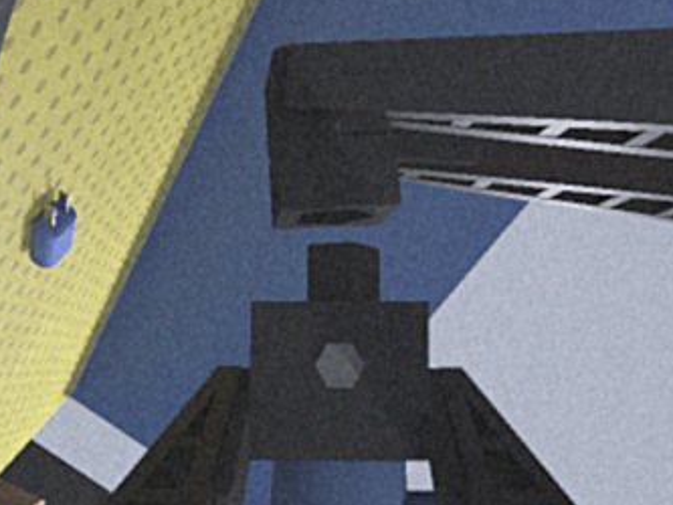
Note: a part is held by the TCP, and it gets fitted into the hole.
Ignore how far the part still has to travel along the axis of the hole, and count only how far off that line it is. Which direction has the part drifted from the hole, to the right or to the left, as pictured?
It has drifted to the right.
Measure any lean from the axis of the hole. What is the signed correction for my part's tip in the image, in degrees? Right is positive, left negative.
-3.9°
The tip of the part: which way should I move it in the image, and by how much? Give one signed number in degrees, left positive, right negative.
3.9°
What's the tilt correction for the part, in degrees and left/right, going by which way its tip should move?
3.9° left
